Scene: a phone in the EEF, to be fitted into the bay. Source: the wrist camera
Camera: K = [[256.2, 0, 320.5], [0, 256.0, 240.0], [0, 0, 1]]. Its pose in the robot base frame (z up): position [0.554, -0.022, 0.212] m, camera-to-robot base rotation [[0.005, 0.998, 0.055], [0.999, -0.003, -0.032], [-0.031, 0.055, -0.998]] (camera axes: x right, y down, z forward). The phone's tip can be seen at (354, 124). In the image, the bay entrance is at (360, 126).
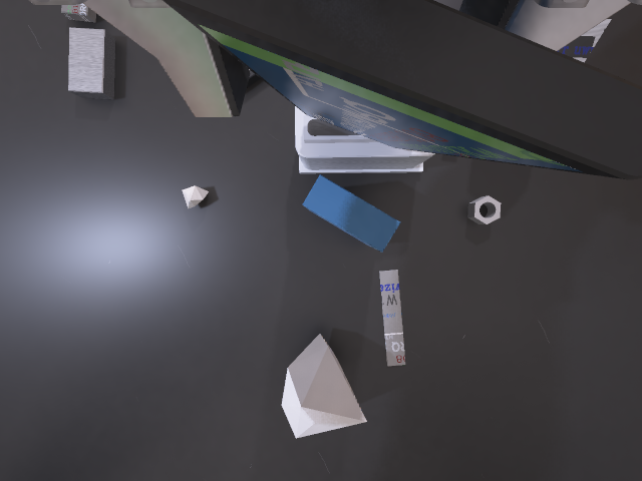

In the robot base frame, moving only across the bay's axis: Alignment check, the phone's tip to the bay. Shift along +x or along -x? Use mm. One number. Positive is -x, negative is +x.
0.0
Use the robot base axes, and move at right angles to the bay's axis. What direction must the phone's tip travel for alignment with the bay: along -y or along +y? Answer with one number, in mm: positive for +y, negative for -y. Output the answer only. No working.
3.9
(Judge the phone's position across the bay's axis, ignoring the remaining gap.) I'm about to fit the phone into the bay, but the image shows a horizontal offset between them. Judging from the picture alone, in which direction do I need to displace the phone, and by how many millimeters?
Right, 3.8 mm.
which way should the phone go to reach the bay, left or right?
right
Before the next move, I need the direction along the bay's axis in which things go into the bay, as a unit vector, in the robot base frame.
[0.00, 0.00, -1.00]
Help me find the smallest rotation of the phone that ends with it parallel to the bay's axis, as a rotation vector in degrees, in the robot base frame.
[-2, -18, 0]
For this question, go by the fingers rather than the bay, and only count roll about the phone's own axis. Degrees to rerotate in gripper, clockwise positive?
-19°
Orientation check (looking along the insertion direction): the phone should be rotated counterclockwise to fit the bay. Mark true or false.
True
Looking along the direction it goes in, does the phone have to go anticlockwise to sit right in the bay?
Yes
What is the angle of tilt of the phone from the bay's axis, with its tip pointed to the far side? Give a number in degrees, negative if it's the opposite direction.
18
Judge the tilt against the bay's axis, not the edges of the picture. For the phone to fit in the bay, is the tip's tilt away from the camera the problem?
Yes
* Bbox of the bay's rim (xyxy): [307, 117, 413, 136]
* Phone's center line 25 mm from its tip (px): (357, 121)
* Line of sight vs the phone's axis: 4°
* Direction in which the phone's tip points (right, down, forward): [0.06, -0.36, 0.93]
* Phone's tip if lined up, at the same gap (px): (360, 124)
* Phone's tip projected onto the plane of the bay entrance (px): (353, 126)
